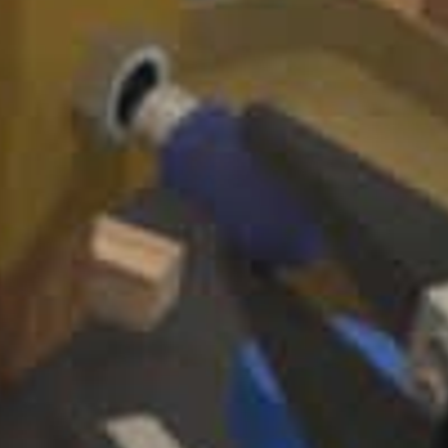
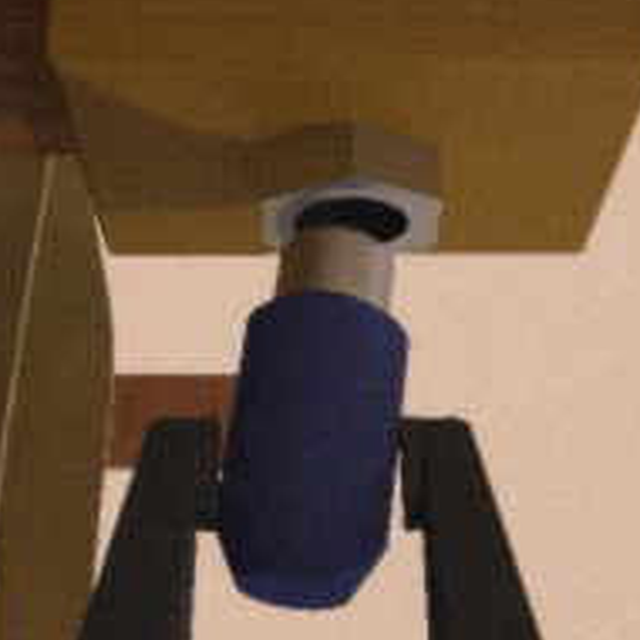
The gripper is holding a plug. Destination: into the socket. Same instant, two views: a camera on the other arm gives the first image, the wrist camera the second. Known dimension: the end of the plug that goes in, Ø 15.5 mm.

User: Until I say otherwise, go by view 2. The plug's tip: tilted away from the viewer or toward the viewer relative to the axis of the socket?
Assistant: Away
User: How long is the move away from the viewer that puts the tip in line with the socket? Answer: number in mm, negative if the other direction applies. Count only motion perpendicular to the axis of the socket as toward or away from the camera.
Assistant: +1.5
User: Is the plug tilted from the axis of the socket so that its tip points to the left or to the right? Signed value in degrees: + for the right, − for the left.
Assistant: +6.9
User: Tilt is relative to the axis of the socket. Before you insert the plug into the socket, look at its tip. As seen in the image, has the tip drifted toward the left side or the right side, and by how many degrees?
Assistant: The right side, 6.9 degrees
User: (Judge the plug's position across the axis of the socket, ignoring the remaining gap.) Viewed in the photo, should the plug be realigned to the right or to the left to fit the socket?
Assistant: Right
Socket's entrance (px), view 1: (137, 93)
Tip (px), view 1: (147, 110)
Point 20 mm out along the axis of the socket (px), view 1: (212, 129)
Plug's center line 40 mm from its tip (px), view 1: (284, 214)
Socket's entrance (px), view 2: (351, 224)
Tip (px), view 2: (339, 246)
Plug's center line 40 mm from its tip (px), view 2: (302, 522)
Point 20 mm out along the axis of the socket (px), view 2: (353, 360)
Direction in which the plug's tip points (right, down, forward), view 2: [0.13, -0.84, 0.52]
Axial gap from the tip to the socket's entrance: 4.1 mm
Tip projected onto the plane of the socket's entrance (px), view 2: (338, 219)
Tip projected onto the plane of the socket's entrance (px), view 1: (132, 102)
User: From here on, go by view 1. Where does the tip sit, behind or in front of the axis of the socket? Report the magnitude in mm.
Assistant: In front, 0.2 mm
